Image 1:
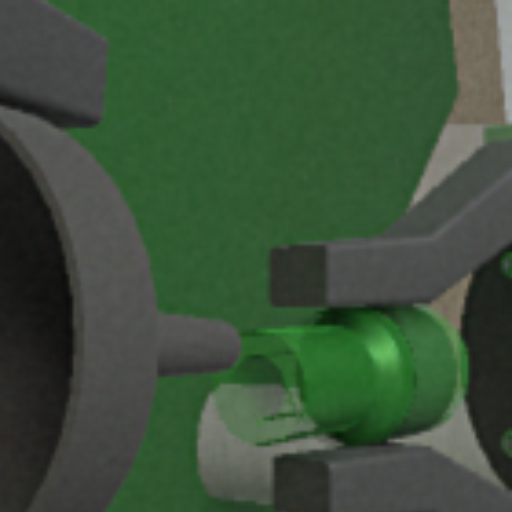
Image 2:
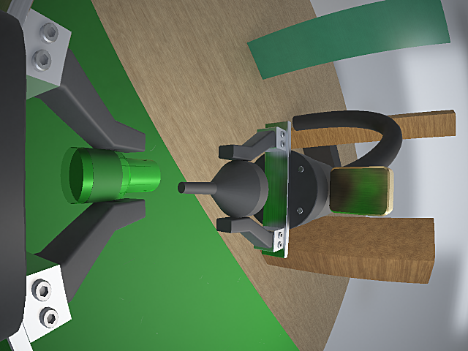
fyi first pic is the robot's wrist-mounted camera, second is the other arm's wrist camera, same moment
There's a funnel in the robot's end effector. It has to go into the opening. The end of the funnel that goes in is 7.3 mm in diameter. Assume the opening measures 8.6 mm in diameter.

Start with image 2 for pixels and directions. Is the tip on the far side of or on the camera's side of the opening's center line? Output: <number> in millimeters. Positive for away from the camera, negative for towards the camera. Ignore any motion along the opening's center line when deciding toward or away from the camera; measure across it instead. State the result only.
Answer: -6.1

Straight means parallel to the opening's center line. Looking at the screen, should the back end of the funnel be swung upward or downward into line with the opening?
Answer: upward

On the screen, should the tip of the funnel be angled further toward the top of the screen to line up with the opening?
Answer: No

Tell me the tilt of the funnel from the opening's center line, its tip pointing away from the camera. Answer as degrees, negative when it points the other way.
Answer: 10.3

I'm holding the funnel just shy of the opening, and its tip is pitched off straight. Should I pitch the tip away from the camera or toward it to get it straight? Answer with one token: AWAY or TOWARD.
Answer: TOWARD
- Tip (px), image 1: (218, 346)
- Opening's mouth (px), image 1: (257, 388)
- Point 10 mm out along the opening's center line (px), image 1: (209, 394)
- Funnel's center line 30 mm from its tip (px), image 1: (70, 343)
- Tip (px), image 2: (181, 187)
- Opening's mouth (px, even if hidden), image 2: (149, 175)
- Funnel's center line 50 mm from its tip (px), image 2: (239, 188)
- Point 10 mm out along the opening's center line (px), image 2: (163, 175)
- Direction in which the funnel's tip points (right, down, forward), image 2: [-0.60, -0.05, -0.80]
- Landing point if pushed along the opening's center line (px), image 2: (159, 189)
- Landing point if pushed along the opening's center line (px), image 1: (297, 340)

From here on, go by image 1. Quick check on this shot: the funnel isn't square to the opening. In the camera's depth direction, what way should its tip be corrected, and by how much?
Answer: Toward the camera, 10.7°

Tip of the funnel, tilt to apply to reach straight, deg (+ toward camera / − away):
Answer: 10.7°

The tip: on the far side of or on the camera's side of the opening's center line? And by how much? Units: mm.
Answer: Camera's side, 7.0 mm

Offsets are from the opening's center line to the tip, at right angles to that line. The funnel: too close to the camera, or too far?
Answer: Too close
